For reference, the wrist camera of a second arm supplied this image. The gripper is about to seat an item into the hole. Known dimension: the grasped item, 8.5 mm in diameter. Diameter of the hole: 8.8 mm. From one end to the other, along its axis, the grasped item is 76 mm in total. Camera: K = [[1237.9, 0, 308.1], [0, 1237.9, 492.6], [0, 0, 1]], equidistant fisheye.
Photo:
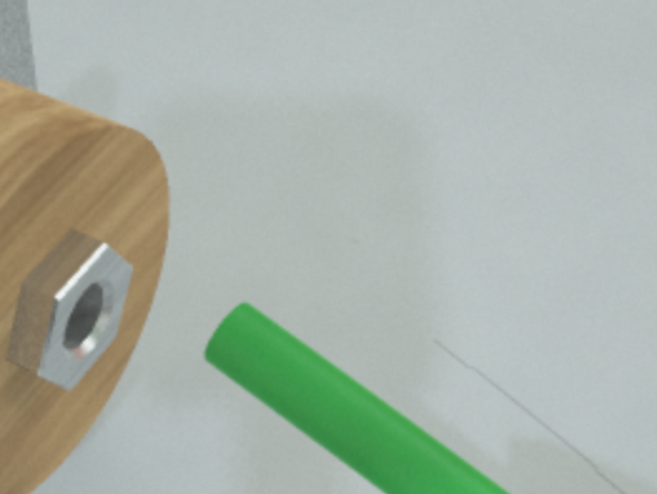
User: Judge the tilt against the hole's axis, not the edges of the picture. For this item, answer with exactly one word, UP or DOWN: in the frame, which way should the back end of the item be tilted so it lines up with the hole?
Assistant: UP
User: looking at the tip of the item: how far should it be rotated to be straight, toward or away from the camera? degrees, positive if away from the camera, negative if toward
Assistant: +2.5°
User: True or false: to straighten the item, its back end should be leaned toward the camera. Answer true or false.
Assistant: true
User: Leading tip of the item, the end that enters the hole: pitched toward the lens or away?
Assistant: Toward the lens
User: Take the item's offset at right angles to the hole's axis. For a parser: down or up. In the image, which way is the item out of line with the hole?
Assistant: up
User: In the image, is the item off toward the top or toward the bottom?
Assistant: Top
